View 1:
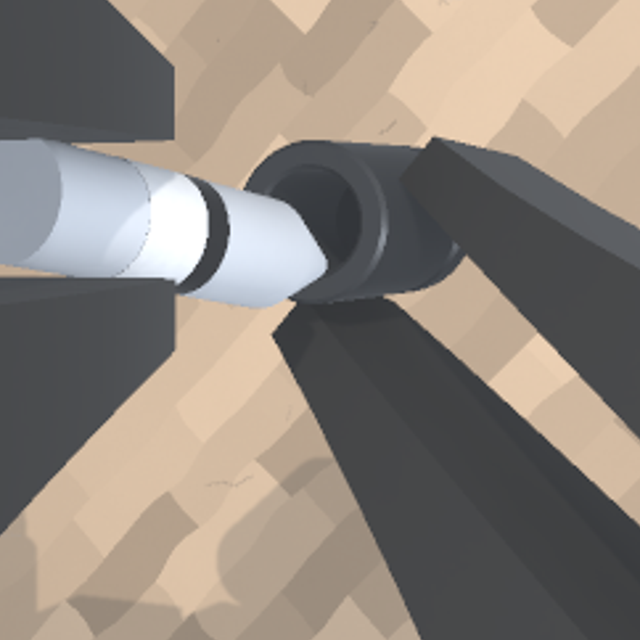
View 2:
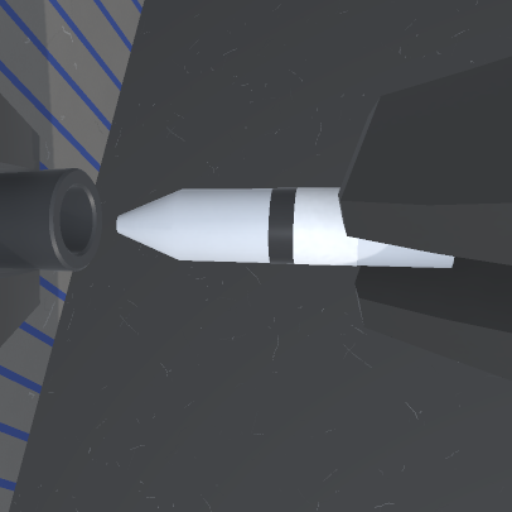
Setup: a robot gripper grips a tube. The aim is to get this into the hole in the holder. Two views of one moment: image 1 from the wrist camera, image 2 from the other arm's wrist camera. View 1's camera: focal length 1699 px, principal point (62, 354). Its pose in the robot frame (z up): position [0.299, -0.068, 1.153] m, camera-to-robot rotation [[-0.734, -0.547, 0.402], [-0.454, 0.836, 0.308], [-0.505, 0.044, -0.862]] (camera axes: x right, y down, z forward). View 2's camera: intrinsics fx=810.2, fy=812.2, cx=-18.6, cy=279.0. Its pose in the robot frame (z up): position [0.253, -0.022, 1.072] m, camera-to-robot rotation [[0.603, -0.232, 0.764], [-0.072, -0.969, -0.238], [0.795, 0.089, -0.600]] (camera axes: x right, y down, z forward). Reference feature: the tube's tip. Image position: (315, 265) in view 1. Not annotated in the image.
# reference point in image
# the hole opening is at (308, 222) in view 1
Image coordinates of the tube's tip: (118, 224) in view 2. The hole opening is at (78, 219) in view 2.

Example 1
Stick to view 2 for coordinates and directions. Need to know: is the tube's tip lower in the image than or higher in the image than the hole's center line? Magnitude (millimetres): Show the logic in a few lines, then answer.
Leading end at (118, 224), hole at (78, 219)
Gap along the axis ≈ 9.1 mm
Pushed straight in, it lands at (56, 224)
Its miss has a component of 4.7 px toward the bottom of the picture
Scale that way ≈ 7.44 px/mm
Offset = 4.7 / 7.44 = 0.6 mm
=> 0.6 mm lower
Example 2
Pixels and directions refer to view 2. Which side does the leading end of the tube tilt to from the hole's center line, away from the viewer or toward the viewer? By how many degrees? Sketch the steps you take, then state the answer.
If it were straight, the tube would be seen about 63° from end-on
It's seen about 75° from end-on
Its tail end leans 75 - 63 = 12° away from the viewer, so its leading end points toward the viewer
=> 12° toward
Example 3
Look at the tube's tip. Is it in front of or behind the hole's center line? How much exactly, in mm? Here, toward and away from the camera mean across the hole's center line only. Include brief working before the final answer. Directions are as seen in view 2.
View 2: leading end at (118, 224), hole at (78, 219)
View 1: leading end at (315, 265), hole at (308, 222)
Let g be the gap along the axis, d the offset away from view 2's camera, and s the offset downward in view 2
s ≈ 0.6 mm
In view 2 it looks 5.0 mm out along the axis: 0.87 g + 0.5 d = 5.0
In view 1 it looks 3.4 mm across the axis (down is positive): -0.68 d - 0.74 s = 3.4
Solving: g = 9.0 mm, d = -5.7 mm
=> 5.7 mm in front
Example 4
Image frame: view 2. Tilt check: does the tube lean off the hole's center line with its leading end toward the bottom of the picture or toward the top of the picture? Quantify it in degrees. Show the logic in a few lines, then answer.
Leading end at (118, 224)
20 mm back along its center line: (288, 226)
If it were straight, that would be at (281, 222)
The difference has a component of 3.4 px toward the bottom of the picture
At about 8.9 px/mm, that's 3.4 / 8.9 = 0.4 mm
Its tail end leans asin(0.4 / 20) = 1° that way, so its leading end points toward the top of the picture
=> 1° up
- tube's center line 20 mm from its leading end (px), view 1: (165, 232)
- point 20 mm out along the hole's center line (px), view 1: (198, 225)
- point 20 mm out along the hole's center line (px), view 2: (220, 218)
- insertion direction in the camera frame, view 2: [-0.80, -0.03, 0.60]
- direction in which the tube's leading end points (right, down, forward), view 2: [-0.91, -0.04, 0.42]
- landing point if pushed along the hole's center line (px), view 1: (359, 261)
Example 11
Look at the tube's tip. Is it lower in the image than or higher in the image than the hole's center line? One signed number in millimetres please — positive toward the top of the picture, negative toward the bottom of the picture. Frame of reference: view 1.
-3.6
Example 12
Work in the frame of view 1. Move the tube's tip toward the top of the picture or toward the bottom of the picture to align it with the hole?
up
